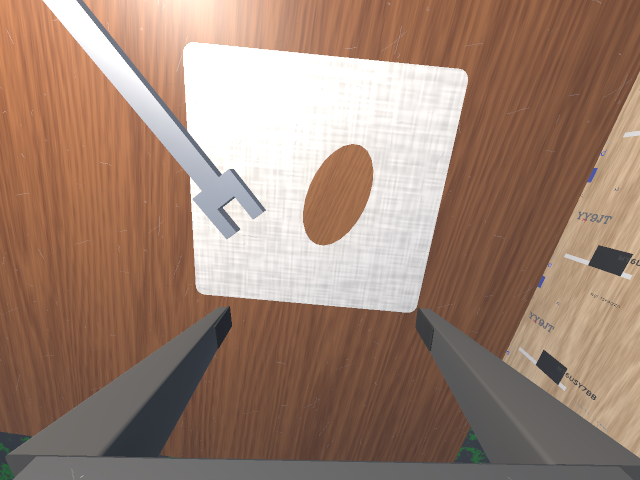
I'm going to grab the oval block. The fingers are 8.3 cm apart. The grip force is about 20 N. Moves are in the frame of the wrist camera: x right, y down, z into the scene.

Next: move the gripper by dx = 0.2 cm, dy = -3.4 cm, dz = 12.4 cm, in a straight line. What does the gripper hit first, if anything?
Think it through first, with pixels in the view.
Path of the gripper's tip: (323, 316) to (323, 240)
Height above the table: 16.3 cm to 3.4 cm
Nothing is in the way.
Answer: Nothing

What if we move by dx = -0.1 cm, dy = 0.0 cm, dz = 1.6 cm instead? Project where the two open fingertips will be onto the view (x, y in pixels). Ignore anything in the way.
(240, 306) and (401, 307)

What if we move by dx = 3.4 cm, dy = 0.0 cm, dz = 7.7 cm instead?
(311, 284) and (419, 285)
